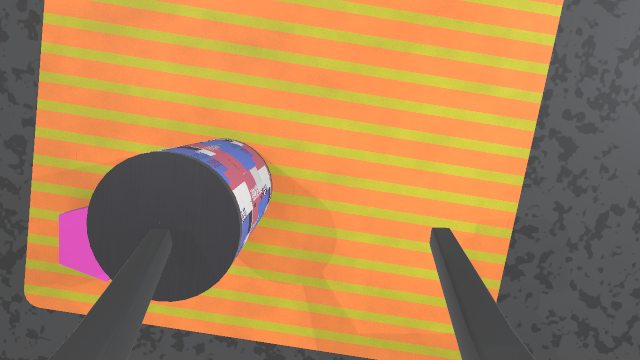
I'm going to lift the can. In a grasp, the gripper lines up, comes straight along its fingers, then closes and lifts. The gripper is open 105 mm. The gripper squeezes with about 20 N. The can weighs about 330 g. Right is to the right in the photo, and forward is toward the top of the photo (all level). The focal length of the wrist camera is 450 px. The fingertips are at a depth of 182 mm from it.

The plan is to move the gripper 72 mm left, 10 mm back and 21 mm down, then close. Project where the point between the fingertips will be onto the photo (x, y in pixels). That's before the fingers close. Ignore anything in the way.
[145, 243]

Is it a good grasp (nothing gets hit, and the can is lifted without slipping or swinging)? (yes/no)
yes

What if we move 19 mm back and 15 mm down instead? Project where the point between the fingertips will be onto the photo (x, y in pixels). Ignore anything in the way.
[302, 270]

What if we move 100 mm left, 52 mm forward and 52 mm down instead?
[106, 108]

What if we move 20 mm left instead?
[250, 234]

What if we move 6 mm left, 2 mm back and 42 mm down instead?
[293, 219]

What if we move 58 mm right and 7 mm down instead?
[439, 231]

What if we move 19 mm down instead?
[302, 225]

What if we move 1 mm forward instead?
[300, 234]

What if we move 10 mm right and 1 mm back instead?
[325, 239]
